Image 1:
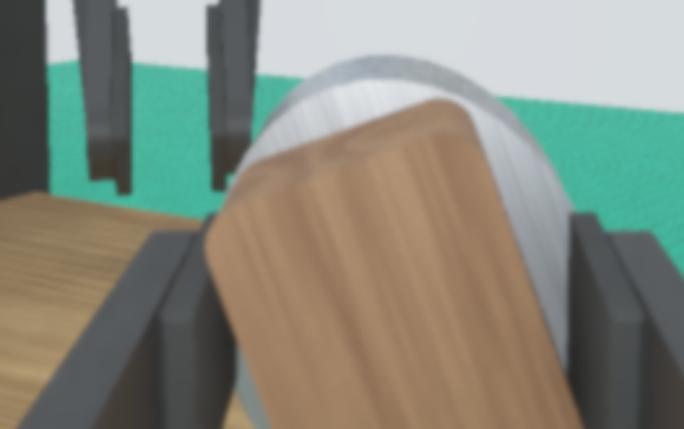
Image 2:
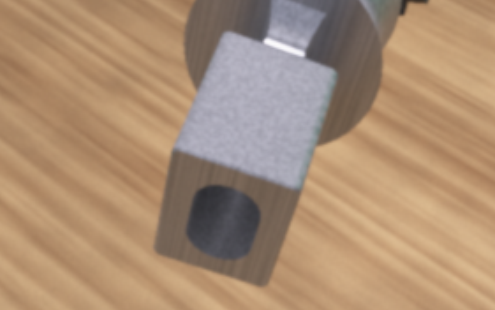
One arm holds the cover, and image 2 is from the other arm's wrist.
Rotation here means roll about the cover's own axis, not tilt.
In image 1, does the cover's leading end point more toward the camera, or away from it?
away
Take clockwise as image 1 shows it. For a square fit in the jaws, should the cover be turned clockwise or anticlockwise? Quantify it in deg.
clockwise, 20 degrees
